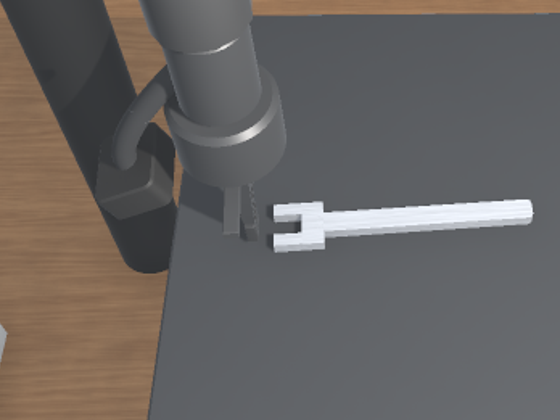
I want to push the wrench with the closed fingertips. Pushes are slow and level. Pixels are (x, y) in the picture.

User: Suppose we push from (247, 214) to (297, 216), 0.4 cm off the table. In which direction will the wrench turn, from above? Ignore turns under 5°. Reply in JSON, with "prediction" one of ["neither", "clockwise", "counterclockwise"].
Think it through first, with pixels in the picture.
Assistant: In the picture, it goes mostly right.
The center of mass is at (391, 220).
The push's line passes through the center of mass.
Pushing right, through the center of mass, slides it with almost no turn.
Answer: {"prediction": "neither"}
